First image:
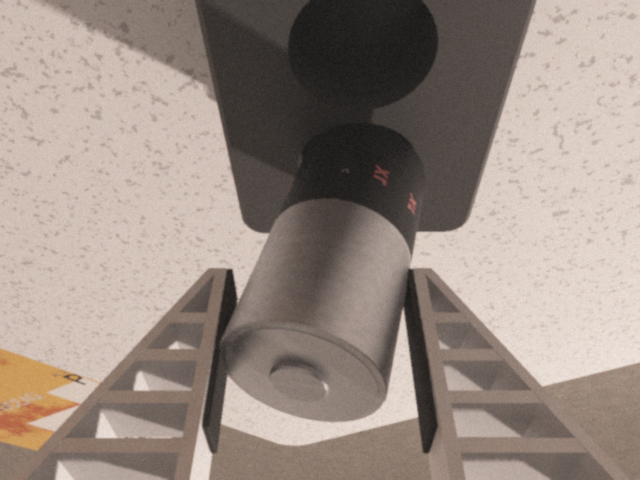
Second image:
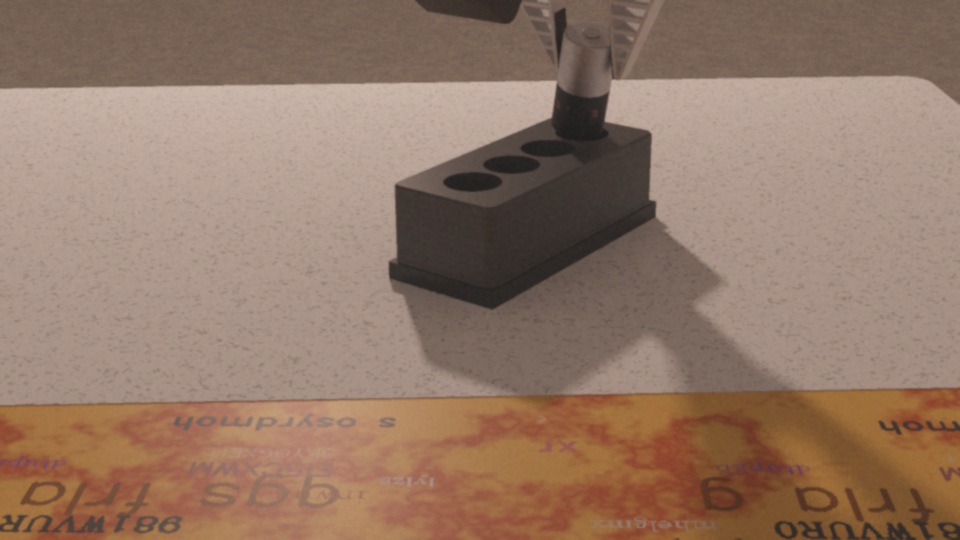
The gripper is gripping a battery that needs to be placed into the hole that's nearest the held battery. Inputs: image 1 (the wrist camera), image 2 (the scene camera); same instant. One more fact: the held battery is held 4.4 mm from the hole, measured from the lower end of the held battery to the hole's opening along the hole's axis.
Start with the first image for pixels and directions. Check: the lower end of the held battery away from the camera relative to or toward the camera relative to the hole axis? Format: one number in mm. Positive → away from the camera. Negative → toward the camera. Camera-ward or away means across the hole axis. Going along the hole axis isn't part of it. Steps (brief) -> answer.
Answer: The first image: leading end at (363, 175), hole at (357, 169)
The second image: leading end at (577, 125), hole at (581, 133)
Let g be the gap along the axis, d the offset away from the first image's camera, and s the offset to the right in the first image
s ≈ 1.3 mm
In the first image it looks 1.4 mm out along the axis: 0.72 g + 0.7 d - 0.01 s = 1.4
In the second image it looks 3.7 mm out along the axis: 0.95 g + 0.26 d + 0.14 s = 3.7
Solving: g = 4.4 mm, d = -2.5 mm
=> -2.5

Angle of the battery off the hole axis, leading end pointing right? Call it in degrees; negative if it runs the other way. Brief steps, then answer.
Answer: Leading end at (363, 175)
50 mm back along its center line: (300, 378)
If it were straight, that would be at (377, 408)
The difference has a component of 73.0 px left
At about 6.55 px/mm, that's 73.0 / 6.55 = 11.1 mm
Its rear end leans asin(11.1 / 50) = 13° that way, so its leading end points right
=> +13

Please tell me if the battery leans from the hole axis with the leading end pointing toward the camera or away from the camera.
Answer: away
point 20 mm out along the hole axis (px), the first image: (360, 242)
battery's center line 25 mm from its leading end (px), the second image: (584, 80)
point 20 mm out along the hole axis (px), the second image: (582, 93)
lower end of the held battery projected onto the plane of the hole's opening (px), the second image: (577, 134)
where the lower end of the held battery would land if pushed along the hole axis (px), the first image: (362, 160)
